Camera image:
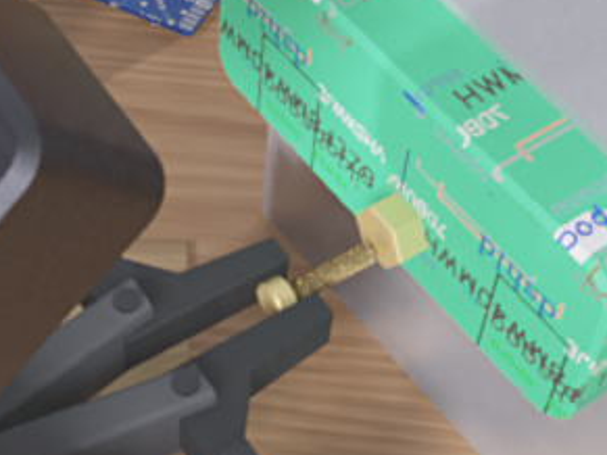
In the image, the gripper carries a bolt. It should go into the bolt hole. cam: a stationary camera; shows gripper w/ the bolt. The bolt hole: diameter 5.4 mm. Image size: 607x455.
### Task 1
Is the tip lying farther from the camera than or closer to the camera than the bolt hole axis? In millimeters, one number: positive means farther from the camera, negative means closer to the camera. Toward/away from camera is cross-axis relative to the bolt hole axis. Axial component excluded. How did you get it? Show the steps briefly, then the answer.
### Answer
Tip at [367, 253], bolt hole at [377, 238]
Gap along the axis ≈ 1.4 mm
Pushed straight in, it lands at [374, 249]
Its miss has a component of 7.6 px farther from the camera
Scale that way ≈ 2.66 px/mm
Offset = 7.6 / 2.66 = 2.9 mm
Answer: 2.9
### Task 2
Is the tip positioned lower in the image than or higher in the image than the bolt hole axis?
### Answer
lower
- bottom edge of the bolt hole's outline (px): [385, 253]
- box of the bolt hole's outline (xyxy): [367, 224, 387, 253]
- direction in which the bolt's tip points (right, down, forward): [0.83, -0.44, 0.34]
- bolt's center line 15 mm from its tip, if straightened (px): [296, 294]
